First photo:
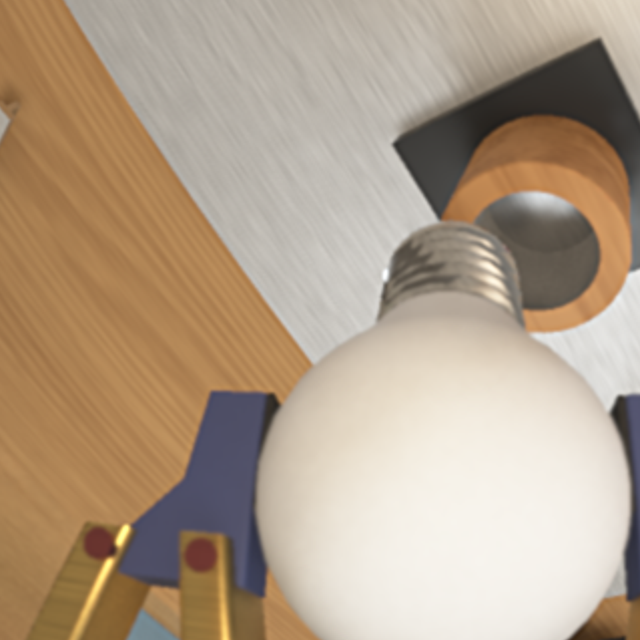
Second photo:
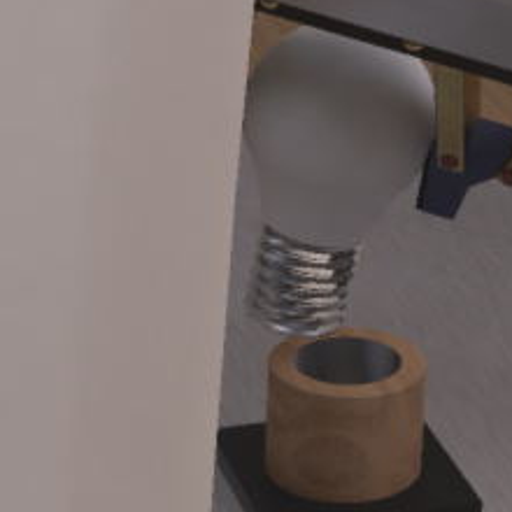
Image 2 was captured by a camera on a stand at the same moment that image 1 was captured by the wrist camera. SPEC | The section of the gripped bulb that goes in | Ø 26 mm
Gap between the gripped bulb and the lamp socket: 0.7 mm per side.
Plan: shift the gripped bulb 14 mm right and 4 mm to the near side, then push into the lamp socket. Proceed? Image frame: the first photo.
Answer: No. Swing the gripped bulb's back end 10.2° left and 3.3° to the far side, pivoting on its leading end. Then make that move, and push it straight in.
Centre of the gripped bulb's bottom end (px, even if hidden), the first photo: (452, 277)
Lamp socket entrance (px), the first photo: (532, 254)
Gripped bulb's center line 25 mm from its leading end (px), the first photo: (448, 356)
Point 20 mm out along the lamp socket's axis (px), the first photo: (520, 308)
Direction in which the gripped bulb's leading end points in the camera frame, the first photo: [0.00, -0.54, 0.84]
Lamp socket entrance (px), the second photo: (347, 360)
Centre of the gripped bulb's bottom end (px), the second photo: (292, 315)
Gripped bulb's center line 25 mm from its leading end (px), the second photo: (313, 226)
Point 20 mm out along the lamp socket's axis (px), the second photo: (350, 288)
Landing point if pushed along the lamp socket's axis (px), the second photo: (291, 354)
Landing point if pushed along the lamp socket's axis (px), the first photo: (463, 250)
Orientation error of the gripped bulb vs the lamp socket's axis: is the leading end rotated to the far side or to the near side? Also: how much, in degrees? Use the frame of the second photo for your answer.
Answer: 1.6° to the far side
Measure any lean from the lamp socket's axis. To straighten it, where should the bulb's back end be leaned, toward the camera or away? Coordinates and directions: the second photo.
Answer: It should be leaned away from the camera.
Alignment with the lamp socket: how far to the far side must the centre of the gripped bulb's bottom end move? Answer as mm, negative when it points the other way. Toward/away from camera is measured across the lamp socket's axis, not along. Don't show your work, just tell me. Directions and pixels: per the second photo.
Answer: -2
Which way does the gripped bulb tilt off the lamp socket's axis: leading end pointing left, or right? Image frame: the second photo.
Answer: Left
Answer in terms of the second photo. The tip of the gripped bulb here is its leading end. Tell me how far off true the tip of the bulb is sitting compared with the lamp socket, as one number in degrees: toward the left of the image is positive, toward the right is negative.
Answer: 10.6°
